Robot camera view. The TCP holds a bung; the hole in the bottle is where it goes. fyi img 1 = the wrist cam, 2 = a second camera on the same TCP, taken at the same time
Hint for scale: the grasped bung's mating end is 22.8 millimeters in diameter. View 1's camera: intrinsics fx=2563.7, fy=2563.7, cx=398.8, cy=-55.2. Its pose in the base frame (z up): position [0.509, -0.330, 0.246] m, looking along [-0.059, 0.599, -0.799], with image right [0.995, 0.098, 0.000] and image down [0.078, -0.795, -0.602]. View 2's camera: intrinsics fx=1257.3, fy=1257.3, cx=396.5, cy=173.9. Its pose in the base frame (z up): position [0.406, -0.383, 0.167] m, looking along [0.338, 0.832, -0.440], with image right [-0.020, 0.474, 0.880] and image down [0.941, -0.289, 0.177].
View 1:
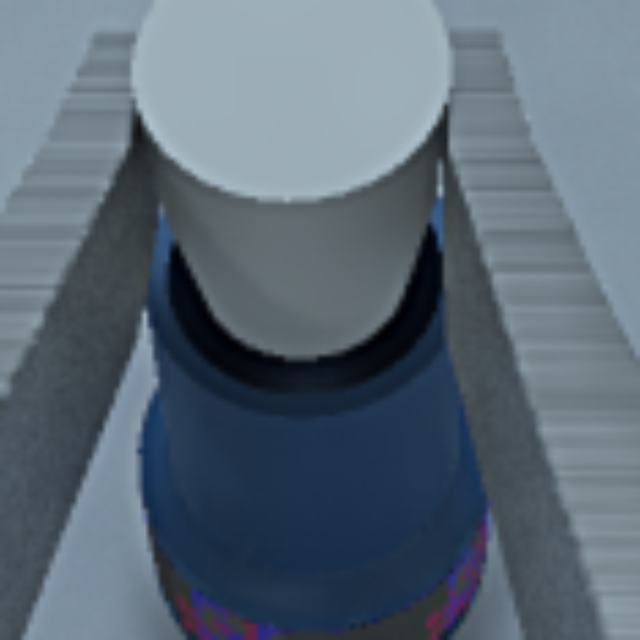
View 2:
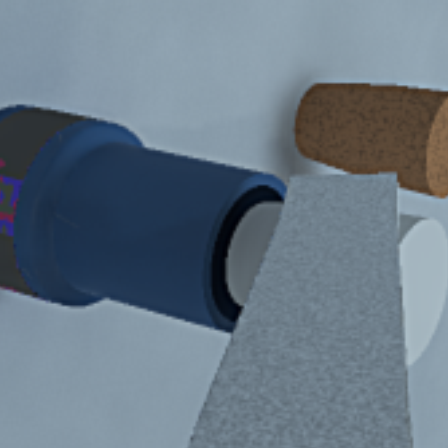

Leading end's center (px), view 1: [303, 264]
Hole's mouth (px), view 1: [305, 270]
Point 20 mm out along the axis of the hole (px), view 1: [297, 144]
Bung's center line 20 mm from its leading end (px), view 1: [296, 136]
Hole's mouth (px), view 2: [252, 253]
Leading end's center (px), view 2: [257, 254]
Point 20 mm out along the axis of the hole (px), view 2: [354, 279]
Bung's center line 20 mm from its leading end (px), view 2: [360, 279]
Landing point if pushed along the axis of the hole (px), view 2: [252, 253]
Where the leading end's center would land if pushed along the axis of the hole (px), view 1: [304, 270]
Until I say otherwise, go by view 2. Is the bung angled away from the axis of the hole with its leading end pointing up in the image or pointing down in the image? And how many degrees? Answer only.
0 degrees
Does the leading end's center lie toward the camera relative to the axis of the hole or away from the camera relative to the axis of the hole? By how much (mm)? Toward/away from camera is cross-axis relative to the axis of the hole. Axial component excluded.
0.0 mm
